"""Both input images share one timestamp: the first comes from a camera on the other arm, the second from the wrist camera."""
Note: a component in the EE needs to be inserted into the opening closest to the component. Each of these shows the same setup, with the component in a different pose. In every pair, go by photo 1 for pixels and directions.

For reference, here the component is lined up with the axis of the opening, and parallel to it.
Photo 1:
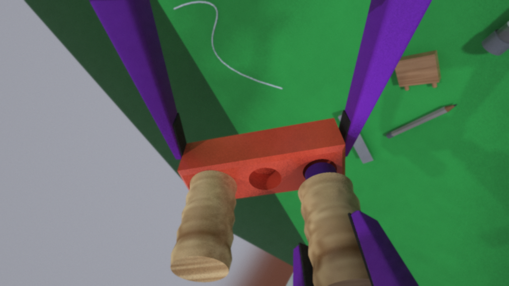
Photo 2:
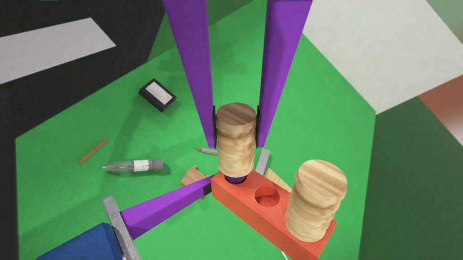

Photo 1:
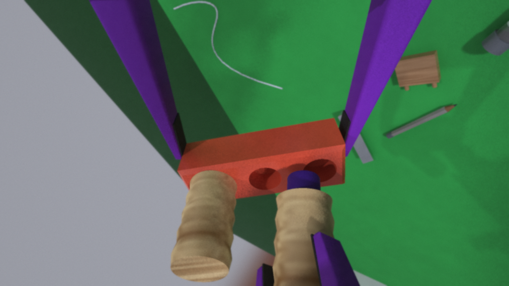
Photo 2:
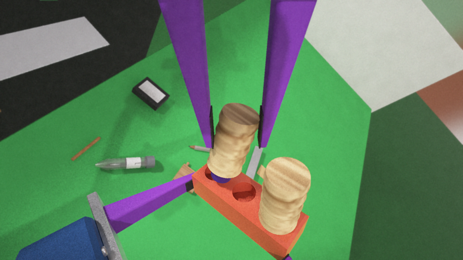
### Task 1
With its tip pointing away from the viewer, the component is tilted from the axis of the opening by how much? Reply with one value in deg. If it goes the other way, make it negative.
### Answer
-12
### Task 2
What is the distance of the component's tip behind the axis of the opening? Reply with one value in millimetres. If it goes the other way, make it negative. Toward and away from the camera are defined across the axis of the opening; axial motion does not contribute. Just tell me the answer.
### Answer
-3.3
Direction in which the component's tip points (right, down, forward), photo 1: [0.10, -0.80, 0.59]

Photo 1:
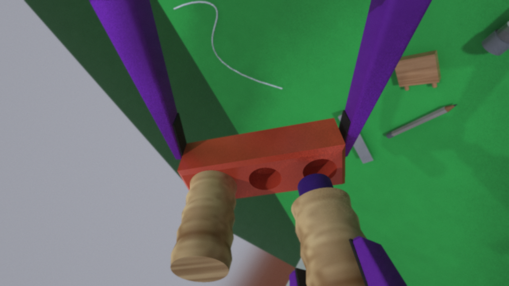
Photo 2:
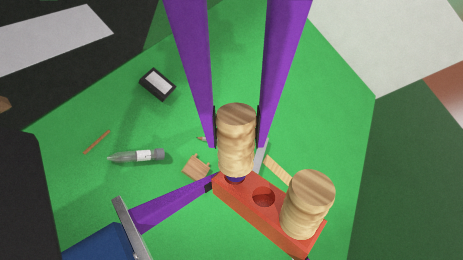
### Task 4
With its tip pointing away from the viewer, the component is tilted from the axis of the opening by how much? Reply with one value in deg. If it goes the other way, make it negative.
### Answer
-4
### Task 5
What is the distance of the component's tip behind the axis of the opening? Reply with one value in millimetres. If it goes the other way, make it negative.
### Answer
-4.3
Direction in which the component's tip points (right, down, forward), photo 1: [-0.07, -0.67, 0.74]

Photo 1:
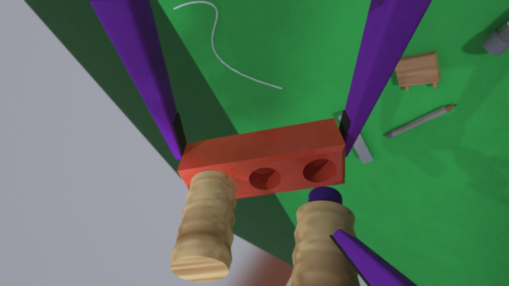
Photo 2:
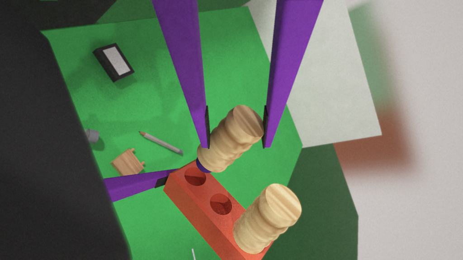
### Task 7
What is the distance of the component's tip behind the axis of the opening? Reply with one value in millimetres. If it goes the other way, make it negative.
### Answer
4.1
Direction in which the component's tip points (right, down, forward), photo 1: [0.21, -0.66, 0.72]

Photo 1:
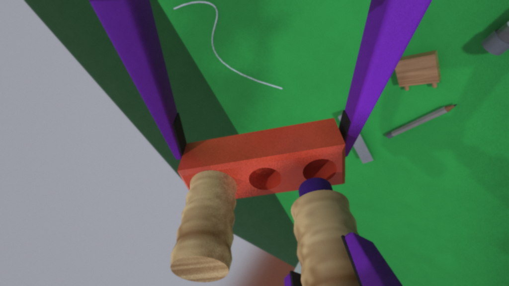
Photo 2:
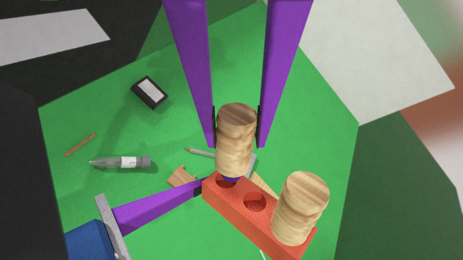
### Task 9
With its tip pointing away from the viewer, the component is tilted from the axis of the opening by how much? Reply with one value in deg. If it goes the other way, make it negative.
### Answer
1
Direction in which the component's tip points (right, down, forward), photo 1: [-0.01, -0.62, 0.78]
